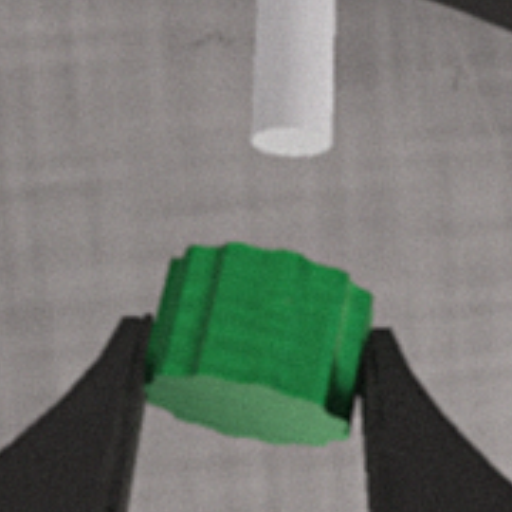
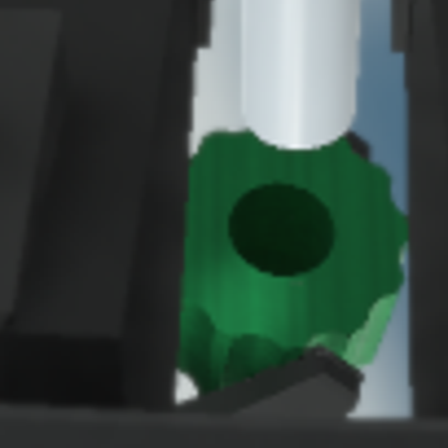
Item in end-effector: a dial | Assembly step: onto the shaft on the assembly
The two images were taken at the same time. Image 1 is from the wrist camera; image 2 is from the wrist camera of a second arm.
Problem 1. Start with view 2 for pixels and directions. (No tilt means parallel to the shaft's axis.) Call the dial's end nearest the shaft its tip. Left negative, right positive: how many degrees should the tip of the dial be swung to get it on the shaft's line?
-7°

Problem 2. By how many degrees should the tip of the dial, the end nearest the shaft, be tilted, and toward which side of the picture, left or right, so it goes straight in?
7° to the left

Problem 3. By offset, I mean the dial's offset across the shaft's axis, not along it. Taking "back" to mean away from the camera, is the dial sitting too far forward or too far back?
too far back

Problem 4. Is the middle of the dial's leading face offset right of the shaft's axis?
No

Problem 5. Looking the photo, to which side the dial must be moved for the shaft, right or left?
Right

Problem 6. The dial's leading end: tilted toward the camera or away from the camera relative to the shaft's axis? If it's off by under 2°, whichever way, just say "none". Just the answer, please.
Toward

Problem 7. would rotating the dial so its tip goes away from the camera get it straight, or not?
yes
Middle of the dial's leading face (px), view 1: (271, 287)
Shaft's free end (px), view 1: (291, 142)
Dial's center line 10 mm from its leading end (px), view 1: (250, 382)
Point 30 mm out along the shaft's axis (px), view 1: (281, 431)
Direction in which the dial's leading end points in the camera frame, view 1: [0.21, -0.93, 0.30]
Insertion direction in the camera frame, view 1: [0.04, -0.98, 0.19]
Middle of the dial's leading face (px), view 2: (281, 229)
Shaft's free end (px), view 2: (298, 107)
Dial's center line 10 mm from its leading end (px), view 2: (267, 286)
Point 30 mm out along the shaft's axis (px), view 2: (292, 350)
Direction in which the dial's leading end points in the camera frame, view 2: [0.14, -0.68, -0.72]
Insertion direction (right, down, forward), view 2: [0.02, -0.81, -0.59]
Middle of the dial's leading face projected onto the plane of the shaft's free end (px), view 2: (284, 91)
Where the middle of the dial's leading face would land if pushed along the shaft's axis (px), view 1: (277, 137)

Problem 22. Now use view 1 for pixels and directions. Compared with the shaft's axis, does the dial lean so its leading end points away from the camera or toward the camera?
Away

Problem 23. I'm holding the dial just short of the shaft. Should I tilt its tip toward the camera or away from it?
Toward the camera.

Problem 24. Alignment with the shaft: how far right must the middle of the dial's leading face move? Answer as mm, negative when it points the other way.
1.5
